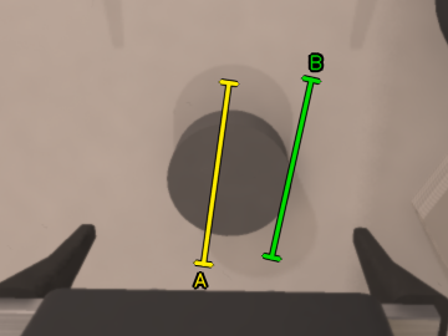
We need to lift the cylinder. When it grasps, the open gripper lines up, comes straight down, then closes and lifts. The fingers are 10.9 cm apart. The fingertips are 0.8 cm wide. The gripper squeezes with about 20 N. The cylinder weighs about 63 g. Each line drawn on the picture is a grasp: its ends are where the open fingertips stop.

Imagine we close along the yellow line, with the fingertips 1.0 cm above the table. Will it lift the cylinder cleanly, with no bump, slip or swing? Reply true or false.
true
